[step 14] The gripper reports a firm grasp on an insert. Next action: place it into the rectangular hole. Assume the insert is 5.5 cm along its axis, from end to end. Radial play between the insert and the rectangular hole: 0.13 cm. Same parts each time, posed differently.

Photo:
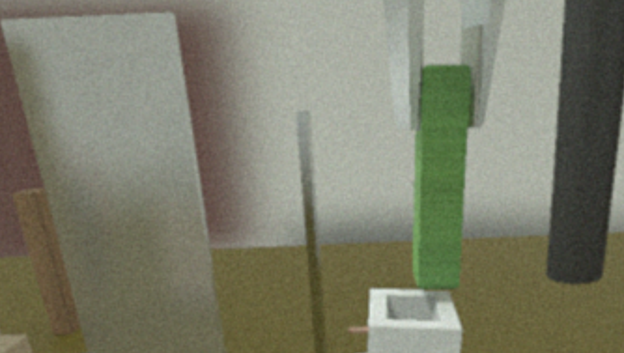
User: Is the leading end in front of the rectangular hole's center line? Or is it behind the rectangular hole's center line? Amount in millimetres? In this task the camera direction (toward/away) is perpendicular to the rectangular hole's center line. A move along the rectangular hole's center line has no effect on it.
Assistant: behind, 12.1 mm
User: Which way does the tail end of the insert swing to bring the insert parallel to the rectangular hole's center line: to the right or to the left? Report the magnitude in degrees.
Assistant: right, 3°
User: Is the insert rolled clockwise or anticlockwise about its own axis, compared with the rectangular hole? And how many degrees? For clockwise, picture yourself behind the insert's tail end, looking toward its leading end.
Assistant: anticlockwise, 2°
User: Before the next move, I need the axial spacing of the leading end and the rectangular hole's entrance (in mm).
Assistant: 4.1 mm

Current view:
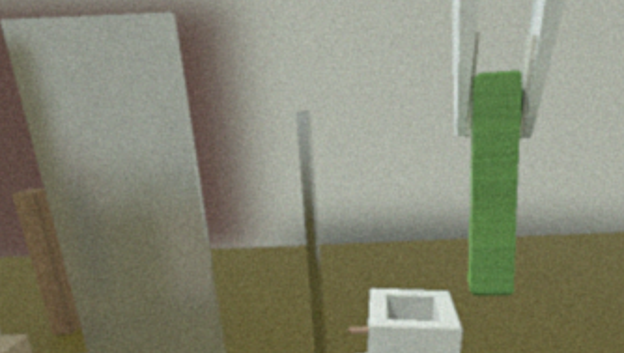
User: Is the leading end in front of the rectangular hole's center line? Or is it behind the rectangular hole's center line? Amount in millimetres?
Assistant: behind, 12.0 mm
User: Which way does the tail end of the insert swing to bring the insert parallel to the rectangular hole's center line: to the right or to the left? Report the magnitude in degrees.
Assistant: right, 5°
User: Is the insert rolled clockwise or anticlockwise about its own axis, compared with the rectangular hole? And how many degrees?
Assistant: clockwise, 6°
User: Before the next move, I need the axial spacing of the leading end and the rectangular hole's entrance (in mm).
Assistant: 2.8 mm

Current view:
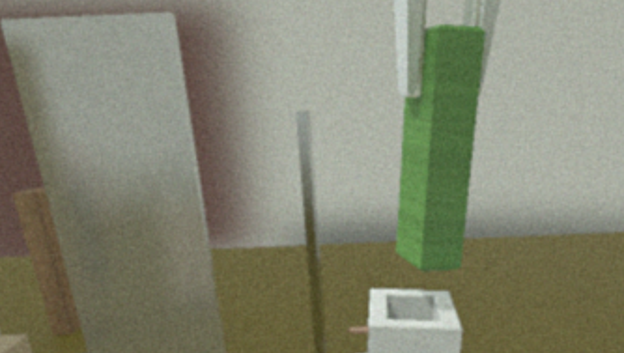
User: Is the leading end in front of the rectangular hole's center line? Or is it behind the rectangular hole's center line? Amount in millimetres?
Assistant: behind, 4.2 mm
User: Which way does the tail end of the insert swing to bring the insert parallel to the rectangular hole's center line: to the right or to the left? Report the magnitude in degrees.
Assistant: 0°
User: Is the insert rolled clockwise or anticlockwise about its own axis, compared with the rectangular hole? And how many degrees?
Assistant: anticlockwise, 18°
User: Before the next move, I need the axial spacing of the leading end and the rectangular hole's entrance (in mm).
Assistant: 11.3 mm

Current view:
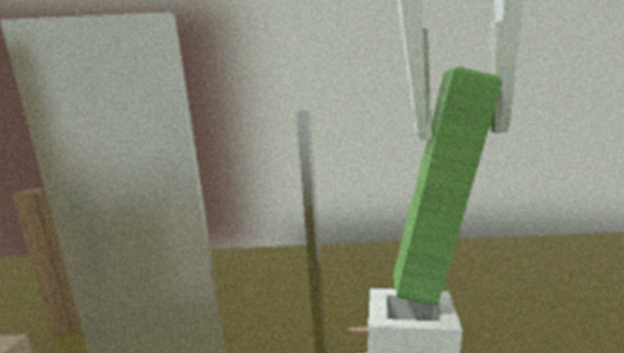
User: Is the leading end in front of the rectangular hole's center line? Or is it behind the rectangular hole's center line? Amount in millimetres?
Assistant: behind, 2.1 mm
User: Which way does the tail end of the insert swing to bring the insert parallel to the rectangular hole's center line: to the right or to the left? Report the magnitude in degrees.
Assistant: left, 11°
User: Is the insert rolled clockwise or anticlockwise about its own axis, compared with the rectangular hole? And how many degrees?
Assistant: anticlockwise, 1°
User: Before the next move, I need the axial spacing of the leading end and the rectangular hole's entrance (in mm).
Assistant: 3.4 mm

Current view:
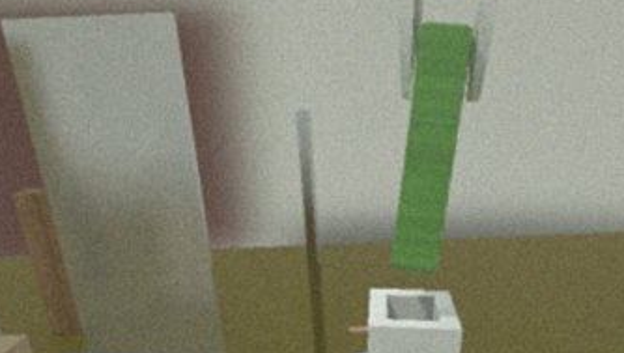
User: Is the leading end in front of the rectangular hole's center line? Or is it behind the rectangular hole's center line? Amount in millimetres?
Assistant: in front, 2.4 mm
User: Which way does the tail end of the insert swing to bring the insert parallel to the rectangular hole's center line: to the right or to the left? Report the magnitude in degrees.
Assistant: left, 4°
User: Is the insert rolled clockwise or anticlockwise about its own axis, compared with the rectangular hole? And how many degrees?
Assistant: clockwise, 8°
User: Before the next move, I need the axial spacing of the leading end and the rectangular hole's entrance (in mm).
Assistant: 11.3 mm

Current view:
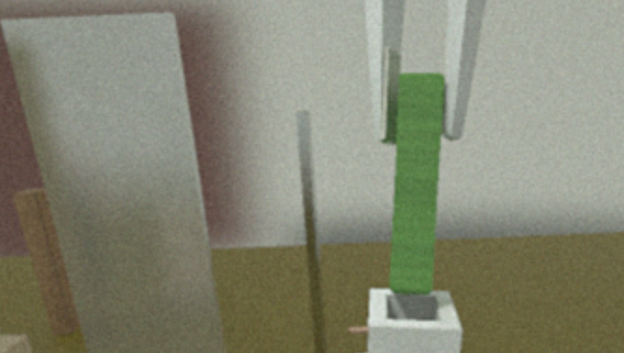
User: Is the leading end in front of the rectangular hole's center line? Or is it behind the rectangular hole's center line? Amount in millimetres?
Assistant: behind, 6.1 mm
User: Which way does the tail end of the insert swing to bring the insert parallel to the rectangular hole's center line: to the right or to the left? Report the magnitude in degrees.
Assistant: right, 1°
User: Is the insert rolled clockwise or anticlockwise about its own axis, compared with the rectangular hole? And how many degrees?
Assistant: clockwise, 2°
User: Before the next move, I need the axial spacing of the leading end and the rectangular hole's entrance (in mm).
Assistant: 2.2 mm
